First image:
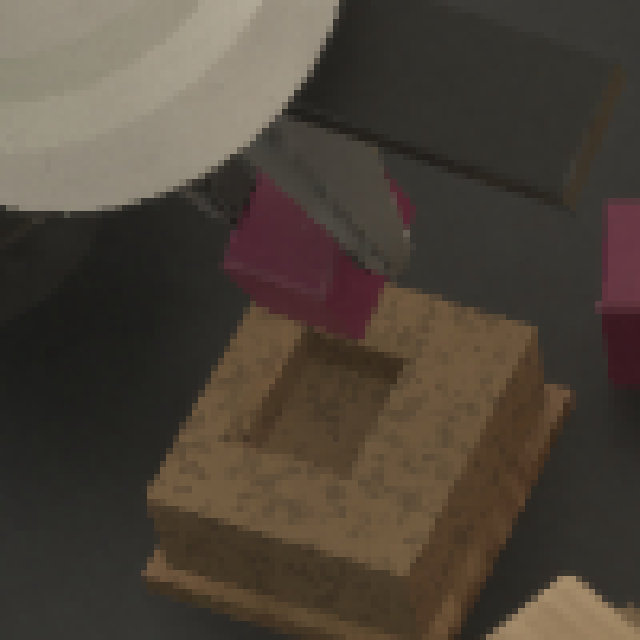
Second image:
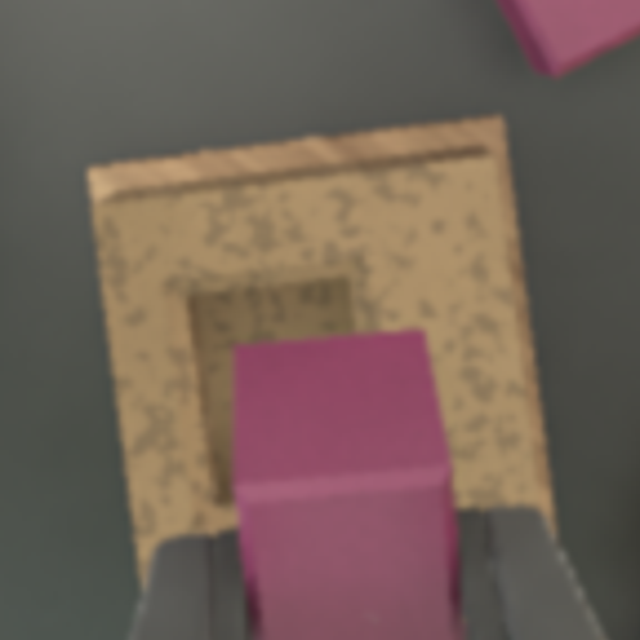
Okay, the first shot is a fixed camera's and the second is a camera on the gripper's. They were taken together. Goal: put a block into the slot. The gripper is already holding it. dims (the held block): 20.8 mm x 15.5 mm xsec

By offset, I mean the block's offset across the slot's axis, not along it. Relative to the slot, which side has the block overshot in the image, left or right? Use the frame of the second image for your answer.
Right
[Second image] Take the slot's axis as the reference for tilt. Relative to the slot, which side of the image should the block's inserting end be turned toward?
Right
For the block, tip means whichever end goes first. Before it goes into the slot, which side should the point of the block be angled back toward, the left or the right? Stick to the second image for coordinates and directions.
It should be angled back toward the right.
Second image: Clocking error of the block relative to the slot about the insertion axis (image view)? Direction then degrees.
CW 2 deg
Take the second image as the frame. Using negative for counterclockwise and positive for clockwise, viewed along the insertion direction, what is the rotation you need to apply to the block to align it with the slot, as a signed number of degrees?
-2°
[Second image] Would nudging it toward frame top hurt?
Yes
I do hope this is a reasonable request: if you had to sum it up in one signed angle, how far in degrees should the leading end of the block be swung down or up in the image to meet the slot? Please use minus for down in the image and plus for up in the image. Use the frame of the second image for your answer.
-20°
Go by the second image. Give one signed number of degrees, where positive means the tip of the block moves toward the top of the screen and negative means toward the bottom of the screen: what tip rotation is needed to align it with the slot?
-20
